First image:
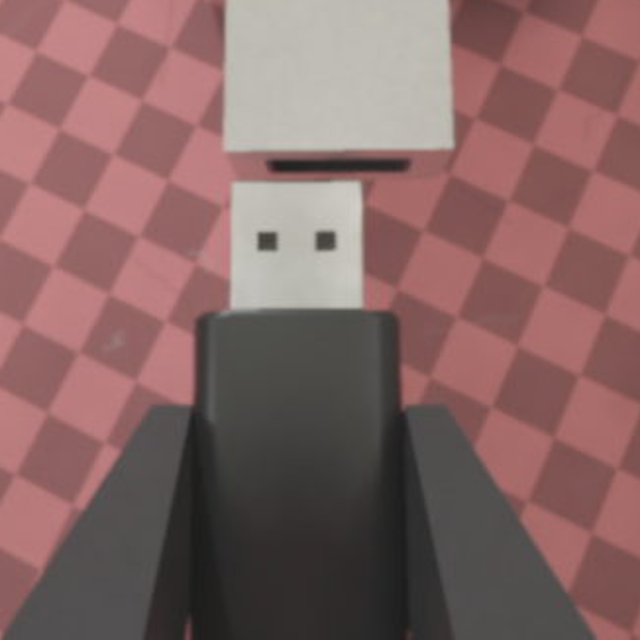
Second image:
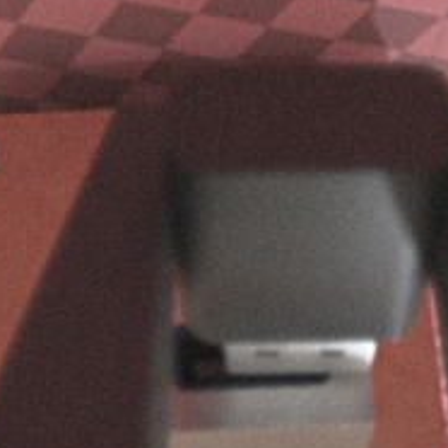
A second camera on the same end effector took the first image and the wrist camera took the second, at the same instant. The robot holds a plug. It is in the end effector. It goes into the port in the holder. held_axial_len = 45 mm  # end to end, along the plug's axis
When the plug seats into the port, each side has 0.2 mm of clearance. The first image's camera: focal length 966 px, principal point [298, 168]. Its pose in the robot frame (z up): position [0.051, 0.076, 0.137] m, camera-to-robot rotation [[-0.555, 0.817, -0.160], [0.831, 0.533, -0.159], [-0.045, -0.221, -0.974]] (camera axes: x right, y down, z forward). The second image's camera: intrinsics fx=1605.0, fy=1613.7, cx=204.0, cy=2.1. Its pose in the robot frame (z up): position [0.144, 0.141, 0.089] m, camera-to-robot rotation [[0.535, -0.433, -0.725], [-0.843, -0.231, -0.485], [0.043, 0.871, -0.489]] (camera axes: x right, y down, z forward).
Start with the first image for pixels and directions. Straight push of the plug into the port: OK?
Not yet. Roll the plug 3° counterclockwise, as seen from its rear end. Move the plug 4.0 mm right. Then guide it straight in.
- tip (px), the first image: [296, 184]
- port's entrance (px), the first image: [338, 165]
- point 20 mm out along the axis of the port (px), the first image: [340, 382]
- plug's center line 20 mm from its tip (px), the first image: [297, 403]
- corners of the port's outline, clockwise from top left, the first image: [271, 160], [405, 159], [402, 170], [274, 172]
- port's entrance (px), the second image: [250, 354]
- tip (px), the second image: [297, 346]
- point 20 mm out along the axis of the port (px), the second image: [251, 273]
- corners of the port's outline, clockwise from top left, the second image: [178, 330], [320, 323], [324, 378], [179, 385]
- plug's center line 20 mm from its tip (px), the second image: [303, 264]
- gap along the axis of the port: 1.8 mm
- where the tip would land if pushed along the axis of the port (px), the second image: [296, 353]
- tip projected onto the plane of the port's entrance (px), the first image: [296, 166]

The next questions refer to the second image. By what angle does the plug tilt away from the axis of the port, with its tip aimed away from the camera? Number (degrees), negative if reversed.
0

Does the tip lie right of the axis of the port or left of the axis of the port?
right

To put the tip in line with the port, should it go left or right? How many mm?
4.0 mm left
